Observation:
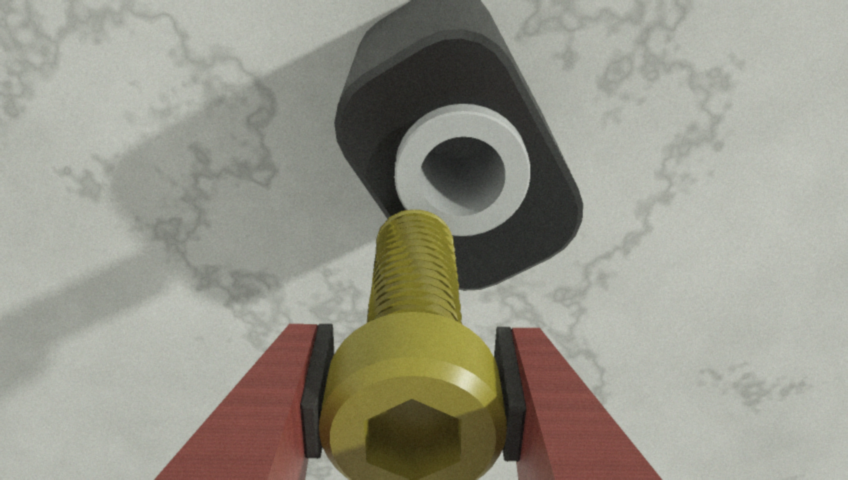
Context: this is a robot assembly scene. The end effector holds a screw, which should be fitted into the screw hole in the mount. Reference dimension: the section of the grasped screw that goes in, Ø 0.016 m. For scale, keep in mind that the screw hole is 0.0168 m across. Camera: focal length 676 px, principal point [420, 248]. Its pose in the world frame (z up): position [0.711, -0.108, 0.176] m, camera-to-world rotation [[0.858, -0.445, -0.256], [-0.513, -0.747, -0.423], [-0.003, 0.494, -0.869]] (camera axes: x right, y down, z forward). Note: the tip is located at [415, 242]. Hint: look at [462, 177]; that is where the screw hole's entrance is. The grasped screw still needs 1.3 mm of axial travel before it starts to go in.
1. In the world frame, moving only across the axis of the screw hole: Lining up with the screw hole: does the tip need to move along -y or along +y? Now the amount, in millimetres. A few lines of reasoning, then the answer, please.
Move right ≈ 9.9 mm, along [0.88, -0.47, 0.00]
Move farther from the camera ≈ -13.3 mm, along [-0.47, -0.88, 0.00]
y: 9.9 × -0.47 + -13.3 × -0.88 = 7.1 mm
Final answer: +y, 7.1 mm
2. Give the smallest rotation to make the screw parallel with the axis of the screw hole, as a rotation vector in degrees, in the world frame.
[1, -1, 0]
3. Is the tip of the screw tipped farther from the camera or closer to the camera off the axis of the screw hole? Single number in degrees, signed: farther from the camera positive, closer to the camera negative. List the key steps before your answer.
If it were straight, the screw would be seen about 29° from end-on
It's seen about 28° from end-on
Its tail end leans 29 - 28 = 1° closer to the camera, so its tip points farther from the camera
Final answer: 1
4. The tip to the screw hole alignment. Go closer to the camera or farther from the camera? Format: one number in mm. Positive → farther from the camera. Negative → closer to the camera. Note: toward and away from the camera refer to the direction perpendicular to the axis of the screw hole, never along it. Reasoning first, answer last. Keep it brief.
Tip at [415, 242], screw hole at [462, 177]
Gap along the axis ≈ 1.3 mm
Pushed straight in, it lands at [415, 239]
Its miss has a component of 59.9 px farther from the camera
Scale that way ≈ 4.51 px/mm
Offset = 59.9 / 4.51 = 13.3 mm
Final answer: -13.3
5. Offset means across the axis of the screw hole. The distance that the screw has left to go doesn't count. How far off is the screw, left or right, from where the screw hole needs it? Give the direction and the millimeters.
9.9 mm left
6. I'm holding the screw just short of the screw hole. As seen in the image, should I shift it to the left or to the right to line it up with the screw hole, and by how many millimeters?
To the right, 9.9 mm
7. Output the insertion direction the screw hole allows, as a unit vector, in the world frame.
[0.00, 0.00, -1.00]
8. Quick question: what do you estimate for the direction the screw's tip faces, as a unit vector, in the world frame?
[-0.02, -0.02, -1.00]
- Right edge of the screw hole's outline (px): [505, 175]
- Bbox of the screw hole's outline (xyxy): [419, 136, 505, 215]
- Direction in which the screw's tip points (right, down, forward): [0.00, -0.47, 0.88]
